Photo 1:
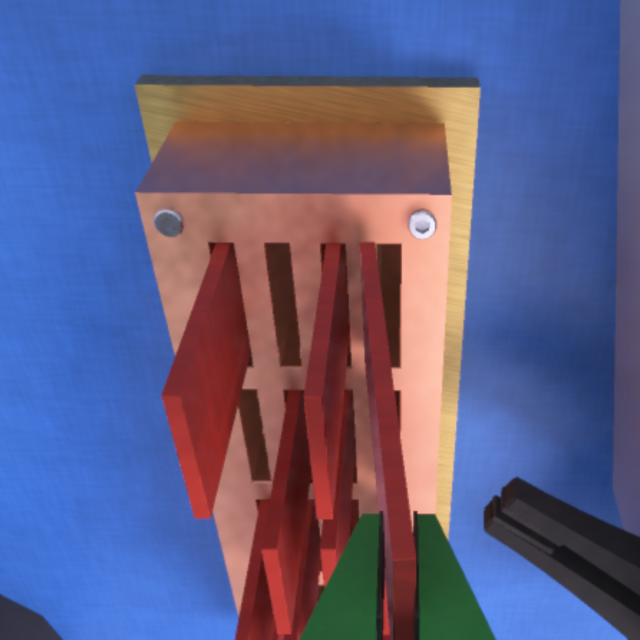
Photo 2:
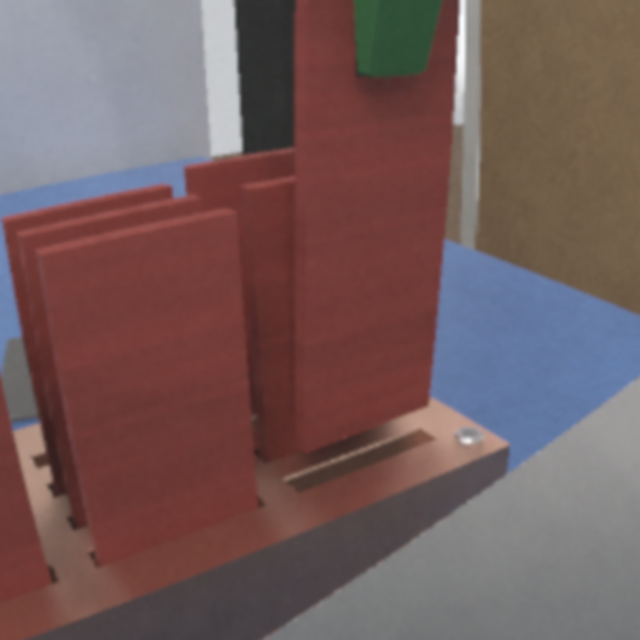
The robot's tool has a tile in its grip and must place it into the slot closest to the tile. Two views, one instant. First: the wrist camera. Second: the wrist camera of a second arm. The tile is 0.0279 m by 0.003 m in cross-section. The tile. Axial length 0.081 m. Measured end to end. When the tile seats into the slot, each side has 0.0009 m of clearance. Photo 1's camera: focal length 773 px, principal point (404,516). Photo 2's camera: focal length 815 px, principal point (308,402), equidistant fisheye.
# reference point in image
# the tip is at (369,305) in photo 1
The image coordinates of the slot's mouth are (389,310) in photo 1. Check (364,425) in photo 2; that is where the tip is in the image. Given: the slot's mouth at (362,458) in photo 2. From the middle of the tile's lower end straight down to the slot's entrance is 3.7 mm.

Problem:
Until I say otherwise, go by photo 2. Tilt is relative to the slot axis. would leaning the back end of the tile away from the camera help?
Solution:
yes
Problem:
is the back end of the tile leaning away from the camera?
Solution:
no
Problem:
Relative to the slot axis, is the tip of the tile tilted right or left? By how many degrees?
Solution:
2.7° left
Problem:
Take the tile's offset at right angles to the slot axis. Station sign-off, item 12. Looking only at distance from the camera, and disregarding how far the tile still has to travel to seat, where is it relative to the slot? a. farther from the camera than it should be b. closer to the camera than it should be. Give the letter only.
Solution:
a
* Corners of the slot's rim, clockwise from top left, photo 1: (376,244), (400,244), (399,367), (379,367)
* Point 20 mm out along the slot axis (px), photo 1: (387,364)
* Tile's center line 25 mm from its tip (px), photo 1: (377,377)
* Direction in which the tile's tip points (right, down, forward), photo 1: [-0.09, -0.72, 0.69]
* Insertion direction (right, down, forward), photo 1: [0.00, -0.72, 0.70]
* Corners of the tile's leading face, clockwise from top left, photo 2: (295,445), (419,399), (428,407), (304,454)
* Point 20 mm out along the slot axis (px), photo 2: (362,356)
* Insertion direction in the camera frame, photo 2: [0.03, 0.88, 0.47]
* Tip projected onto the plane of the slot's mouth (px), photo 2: (364,443)
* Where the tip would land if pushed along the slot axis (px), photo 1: (369,295)
